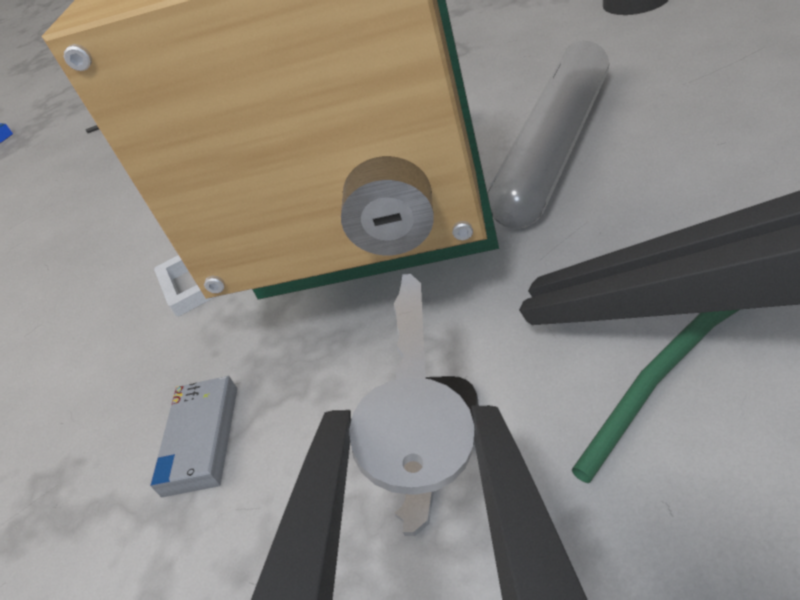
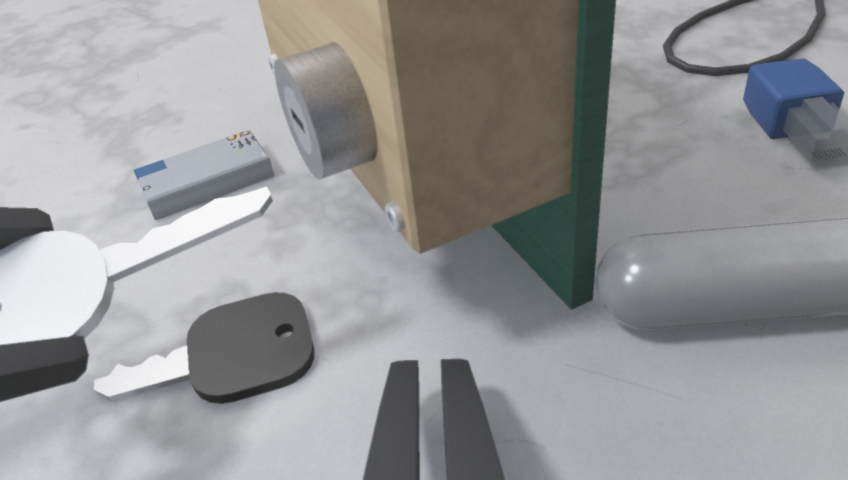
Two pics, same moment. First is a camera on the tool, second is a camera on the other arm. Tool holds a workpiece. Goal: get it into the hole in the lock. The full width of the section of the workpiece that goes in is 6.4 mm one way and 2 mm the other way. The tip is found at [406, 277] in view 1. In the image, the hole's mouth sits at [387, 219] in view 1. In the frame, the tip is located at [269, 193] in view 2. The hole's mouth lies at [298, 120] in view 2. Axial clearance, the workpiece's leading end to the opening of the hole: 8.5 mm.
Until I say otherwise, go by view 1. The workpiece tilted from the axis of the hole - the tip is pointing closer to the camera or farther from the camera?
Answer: closer
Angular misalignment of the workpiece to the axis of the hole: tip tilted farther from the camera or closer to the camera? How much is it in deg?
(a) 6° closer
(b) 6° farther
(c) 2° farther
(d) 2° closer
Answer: a
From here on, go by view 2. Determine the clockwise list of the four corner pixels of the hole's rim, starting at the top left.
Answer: [290, 106], [303, 123], [305, 135], [293, 118]
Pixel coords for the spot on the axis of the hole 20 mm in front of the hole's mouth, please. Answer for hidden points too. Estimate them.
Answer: [185, 158]
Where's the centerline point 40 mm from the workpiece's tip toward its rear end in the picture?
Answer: [49, 290]
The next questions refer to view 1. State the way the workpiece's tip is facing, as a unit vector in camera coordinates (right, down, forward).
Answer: [-0.03, -0.75, 0.67]
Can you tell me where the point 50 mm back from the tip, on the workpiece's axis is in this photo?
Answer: [413, 470]
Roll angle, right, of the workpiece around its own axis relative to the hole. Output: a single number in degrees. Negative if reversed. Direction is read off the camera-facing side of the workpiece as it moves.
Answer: 13
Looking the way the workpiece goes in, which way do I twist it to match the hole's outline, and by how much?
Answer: Counterclockwise, 13°
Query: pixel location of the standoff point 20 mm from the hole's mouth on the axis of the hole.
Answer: [387, 275]
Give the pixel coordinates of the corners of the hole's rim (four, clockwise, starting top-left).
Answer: [372, 218], [399, 212], [402, 220], [374, 226]
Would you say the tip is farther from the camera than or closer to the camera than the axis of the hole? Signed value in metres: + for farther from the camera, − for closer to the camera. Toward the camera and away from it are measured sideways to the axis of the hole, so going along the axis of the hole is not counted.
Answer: 0.0107
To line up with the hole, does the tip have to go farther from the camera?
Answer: no
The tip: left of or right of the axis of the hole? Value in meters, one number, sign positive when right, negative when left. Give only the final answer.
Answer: 0.0044
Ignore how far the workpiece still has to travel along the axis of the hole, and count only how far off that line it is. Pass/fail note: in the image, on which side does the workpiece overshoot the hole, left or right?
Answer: Right
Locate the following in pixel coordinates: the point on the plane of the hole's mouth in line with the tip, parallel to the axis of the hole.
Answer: [406, 254]
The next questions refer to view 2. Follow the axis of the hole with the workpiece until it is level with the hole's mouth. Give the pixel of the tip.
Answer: [313, 178]
